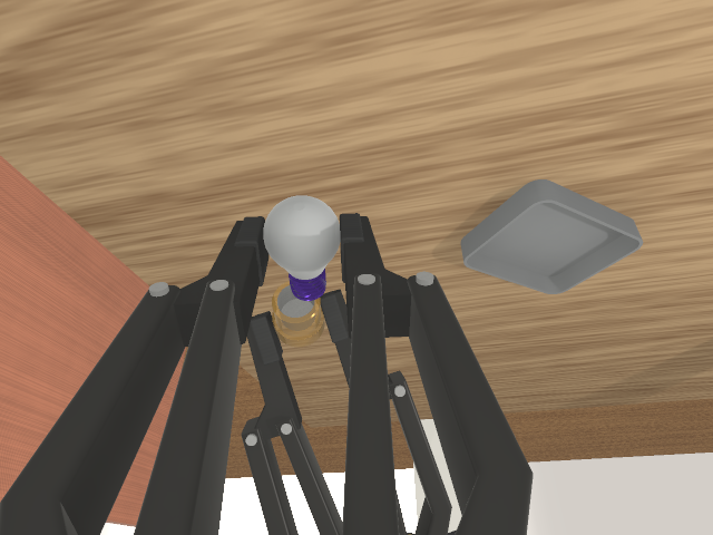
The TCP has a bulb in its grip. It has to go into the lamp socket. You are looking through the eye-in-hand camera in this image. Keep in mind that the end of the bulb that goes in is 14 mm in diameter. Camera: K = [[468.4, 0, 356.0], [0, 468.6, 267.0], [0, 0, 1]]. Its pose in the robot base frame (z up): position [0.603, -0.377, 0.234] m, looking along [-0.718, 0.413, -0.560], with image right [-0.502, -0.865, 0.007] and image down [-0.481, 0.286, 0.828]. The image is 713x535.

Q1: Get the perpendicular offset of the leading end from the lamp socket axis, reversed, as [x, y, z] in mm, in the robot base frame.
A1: [3.1, 4.8, 0.1]

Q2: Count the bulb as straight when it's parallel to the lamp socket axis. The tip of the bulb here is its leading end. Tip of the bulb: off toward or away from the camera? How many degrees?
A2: Toward, 10°

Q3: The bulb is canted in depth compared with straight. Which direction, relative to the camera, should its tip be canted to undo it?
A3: Away from the camera

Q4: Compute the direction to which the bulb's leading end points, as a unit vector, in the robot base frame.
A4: [-0.86, 0.51, 0.09]

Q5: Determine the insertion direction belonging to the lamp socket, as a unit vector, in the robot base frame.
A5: [-0.84, 0.54, -0.08]

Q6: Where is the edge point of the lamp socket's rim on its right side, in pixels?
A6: (314, 298)

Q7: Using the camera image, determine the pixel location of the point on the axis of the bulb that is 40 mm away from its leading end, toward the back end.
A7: (299, 213)

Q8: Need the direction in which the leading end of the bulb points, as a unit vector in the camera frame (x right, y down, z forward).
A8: [-0.01, 0.63, 0.78]

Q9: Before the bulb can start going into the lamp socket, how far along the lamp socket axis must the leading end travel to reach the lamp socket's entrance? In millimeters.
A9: 12 mm

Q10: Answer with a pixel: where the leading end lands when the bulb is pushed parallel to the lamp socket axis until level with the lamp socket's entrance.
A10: (310, 300)
